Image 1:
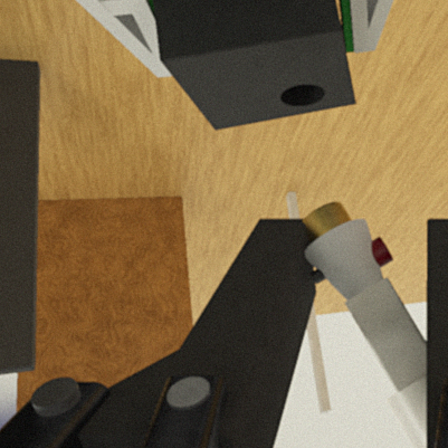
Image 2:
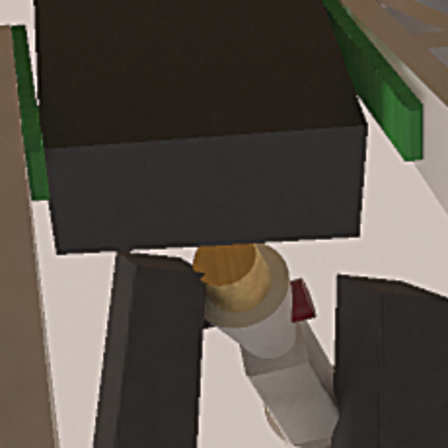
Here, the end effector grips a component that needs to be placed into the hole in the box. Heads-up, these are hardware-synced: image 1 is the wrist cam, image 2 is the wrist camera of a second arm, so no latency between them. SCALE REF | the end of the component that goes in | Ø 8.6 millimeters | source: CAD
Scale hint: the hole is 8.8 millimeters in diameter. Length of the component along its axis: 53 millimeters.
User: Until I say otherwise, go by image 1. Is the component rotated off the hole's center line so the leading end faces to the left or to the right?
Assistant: left

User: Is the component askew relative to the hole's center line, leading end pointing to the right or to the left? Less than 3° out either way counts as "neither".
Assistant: left

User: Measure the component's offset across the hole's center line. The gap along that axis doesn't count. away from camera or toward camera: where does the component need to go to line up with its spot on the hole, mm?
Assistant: away from camera, 1.5 mm

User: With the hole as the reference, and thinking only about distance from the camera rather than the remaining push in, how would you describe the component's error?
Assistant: Closer to the camera than the target
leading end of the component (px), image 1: [321, 214]
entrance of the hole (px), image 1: [302, 95]
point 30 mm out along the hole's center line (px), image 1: [329, 239]
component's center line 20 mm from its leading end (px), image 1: [375, 306]
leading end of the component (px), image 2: [224, 257]
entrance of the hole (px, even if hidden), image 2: [222, 105]
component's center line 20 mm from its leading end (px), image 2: [276, 345]
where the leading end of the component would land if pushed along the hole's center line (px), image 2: [220, 115]
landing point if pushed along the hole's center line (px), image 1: [299, 92]

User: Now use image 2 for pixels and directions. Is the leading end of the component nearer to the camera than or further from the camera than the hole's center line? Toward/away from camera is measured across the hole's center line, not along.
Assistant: nearer

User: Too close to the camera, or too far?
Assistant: Too close.
